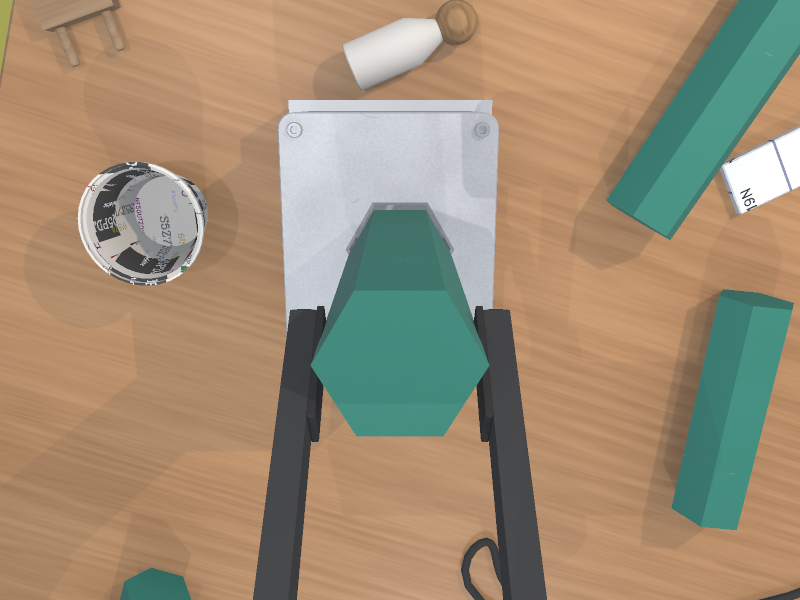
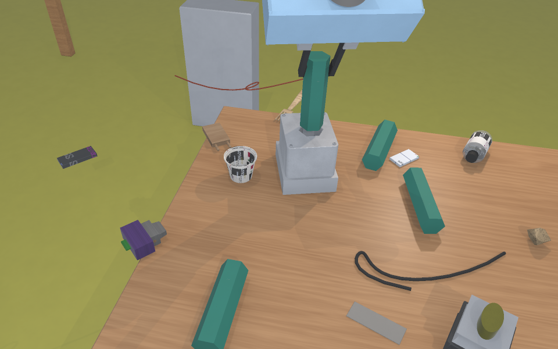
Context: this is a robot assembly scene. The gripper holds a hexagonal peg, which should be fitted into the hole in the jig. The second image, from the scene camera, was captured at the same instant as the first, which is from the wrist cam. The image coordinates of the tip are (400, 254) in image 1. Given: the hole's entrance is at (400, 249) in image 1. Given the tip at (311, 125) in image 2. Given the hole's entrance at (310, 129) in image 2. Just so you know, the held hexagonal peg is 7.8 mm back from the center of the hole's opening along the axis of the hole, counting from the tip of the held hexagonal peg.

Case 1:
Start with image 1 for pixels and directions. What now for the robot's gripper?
It's lined up and straight, so slide it straight in.
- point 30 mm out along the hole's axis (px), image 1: (400, 269)
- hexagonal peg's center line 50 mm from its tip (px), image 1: (400, 292)
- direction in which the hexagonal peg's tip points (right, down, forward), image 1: [0.00, -0.26, 0.97]
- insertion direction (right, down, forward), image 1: [0.00, -0.26, 0.97]
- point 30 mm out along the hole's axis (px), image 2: (312, 111)
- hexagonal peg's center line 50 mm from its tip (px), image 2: (314, 94)
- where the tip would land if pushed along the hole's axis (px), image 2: (310, 129)
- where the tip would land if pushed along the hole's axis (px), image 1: (400, 249)
